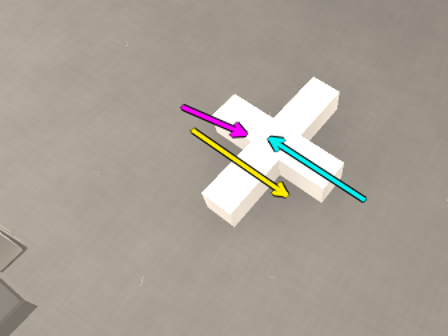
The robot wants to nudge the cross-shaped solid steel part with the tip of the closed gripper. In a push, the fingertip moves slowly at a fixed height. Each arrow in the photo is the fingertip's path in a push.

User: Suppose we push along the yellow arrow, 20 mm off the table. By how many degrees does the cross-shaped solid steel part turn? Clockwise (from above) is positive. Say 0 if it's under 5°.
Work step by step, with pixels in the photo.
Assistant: The push goes from (193, 130) to (285, 194).
In the photo, it goes mostly right.
The center of mass is at (276, 146). Projected to the push's height, it's at (276, 141).
The push's line passes below the center of mass.
Pushing right, below the center of mass, turns it counterclockwise.
Answer: -42
